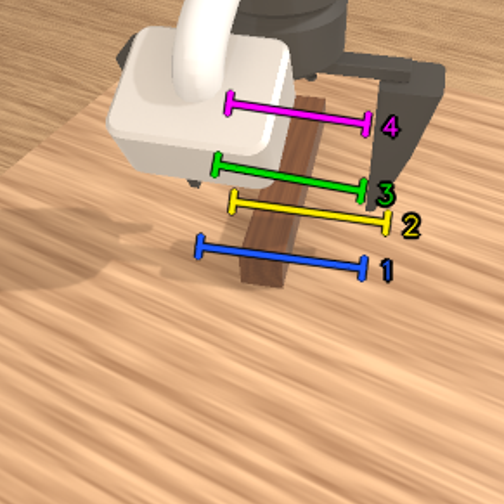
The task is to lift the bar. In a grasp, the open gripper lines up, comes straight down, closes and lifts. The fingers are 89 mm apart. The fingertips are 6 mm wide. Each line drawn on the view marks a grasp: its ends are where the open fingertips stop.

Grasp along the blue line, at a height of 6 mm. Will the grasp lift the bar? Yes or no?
Yes
